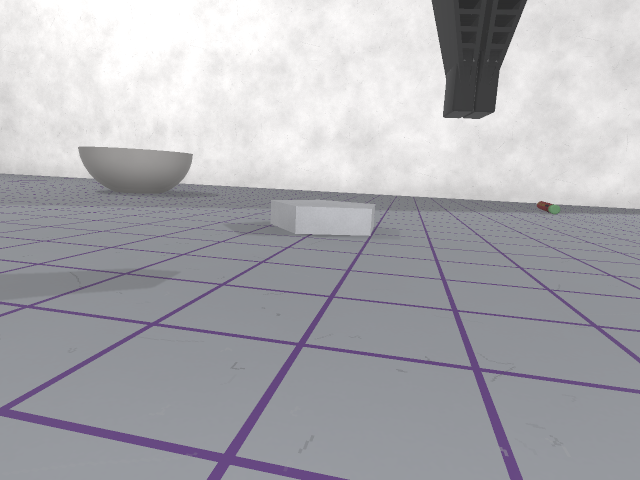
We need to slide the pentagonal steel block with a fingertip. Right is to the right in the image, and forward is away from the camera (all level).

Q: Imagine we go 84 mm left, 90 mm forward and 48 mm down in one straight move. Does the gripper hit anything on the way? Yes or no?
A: Yes
